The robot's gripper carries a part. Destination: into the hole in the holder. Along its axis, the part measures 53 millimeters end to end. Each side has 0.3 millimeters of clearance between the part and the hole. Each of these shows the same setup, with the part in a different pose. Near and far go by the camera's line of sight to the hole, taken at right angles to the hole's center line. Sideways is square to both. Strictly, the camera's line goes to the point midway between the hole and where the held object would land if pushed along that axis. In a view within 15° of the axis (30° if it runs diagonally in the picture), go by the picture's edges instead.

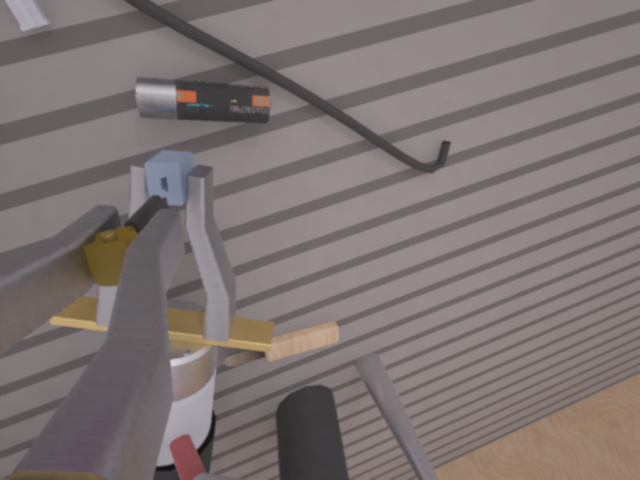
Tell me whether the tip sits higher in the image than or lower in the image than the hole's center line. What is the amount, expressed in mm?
7.2 mm lower

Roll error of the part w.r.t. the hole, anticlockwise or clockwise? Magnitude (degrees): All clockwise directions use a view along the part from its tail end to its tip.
7.5 deg anticlockwise

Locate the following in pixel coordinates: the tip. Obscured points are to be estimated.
(165, 203)

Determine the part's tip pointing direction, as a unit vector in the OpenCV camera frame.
[0.00, -0.49, 0.87]

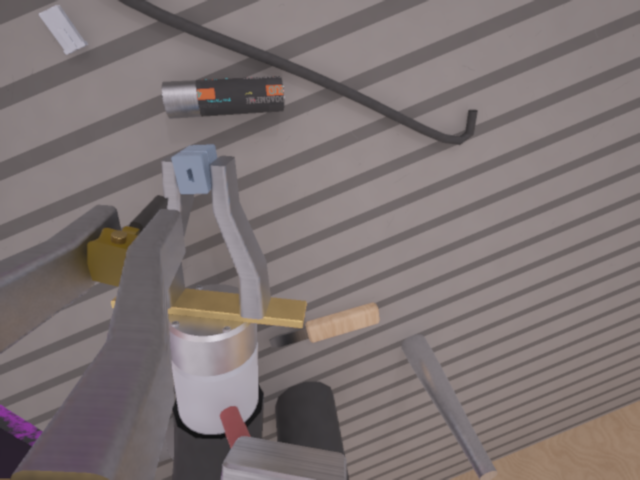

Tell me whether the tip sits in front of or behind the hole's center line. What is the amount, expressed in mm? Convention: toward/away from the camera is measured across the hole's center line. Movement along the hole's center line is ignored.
4.4 mm behind

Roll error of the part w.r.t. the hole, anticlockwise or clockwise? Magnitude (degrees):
21.0 deg clockwise

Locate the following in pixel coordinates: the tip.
(165, 203)

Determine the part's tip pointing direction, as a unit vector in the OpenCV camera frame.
[0.00, -0.49, 0.87]

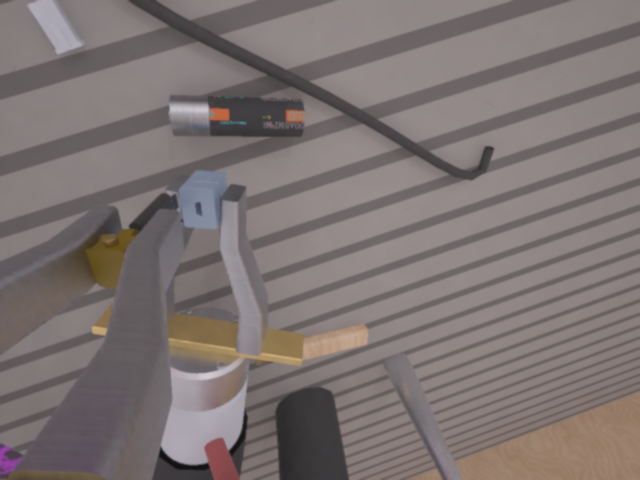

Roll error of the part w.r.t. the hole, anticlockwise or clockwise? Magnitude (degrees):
3.8 deg anticlockwise

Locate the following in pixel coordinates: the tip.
(175, 200)

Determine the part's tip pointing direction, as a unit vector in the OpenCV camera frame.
[0.11, -0.54, 0.83]

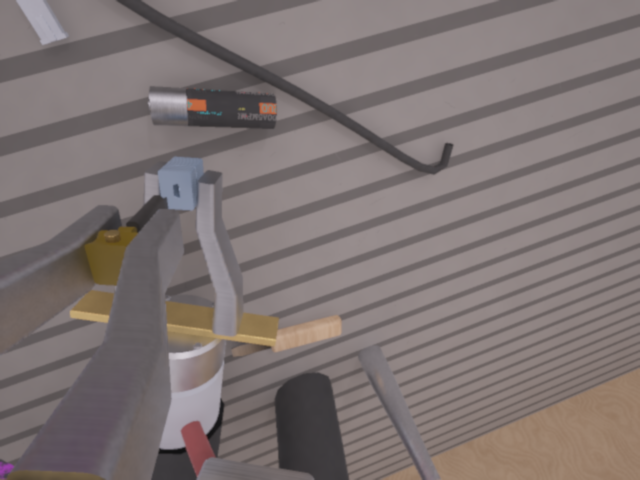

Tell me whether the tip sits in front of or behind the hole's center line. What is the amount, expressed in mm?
0.0 mm

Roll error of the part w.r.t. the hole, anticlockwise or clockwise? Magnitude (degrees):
0.0 deg

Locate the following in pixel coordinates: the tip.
(165, 203)

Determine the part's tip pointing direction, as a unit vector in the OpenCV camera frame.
[0.00, -0.49, 0.87]

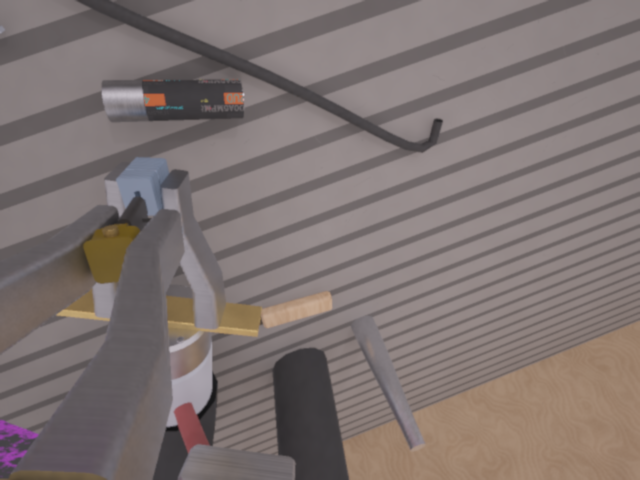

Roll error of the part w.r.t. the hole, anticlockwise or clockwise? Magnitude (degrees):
1.8 deg anticlockwise

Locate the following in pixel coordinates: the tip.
(144, 206)

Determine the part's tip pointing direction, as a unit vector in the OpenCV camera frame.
[-0.21, -0.43, 0.88]

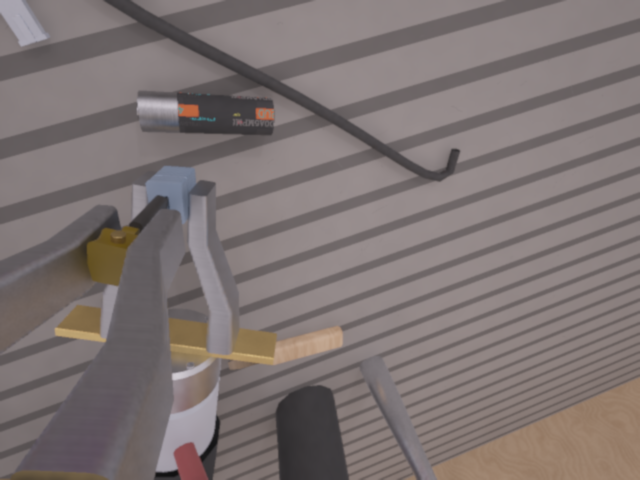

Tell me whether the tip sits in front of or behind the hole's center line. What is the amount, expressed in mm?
0.1 mm in front

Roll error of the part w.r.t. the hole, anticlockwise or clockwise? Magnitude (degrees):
12.0 deg clockwise

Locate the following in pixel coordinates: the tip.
(165, 203)

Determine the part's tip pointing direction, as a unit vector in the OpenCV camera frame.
[0.00, -0.49, 0.87]

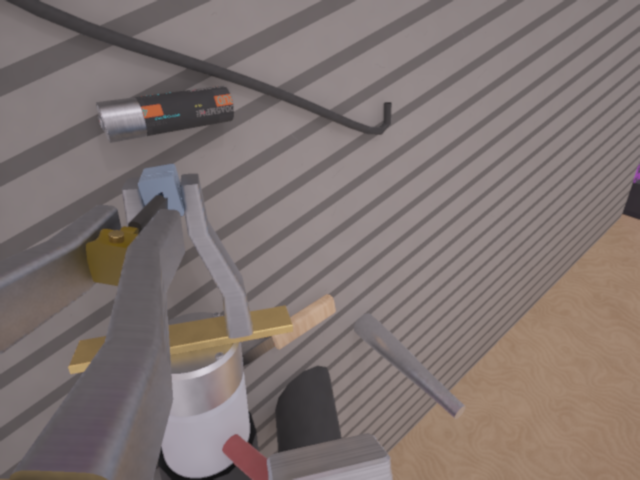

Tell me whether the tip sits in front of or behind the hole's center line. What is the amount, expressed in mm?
1.0 mm in front

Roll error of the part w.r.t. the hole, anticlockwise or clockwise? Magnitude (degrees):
17.6 deg clockwise

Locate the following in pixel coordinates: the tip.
(165, 203)

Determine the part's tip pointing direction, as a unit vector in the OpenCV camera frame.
[0.00, -0.49, 0.87]

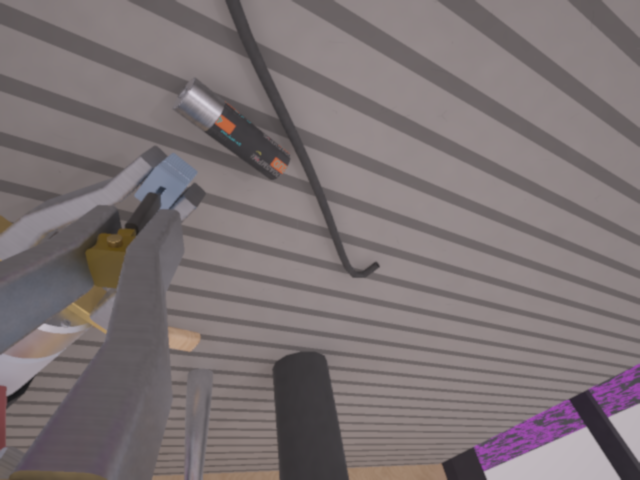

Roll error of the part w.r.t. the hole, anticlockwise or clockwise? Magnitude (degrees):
34.1 deg anticlockwise

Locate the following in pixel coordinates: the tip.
(158, 199)

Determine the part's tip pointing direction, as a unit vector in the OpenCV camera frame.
[-0.05, -0.55, 0.83]
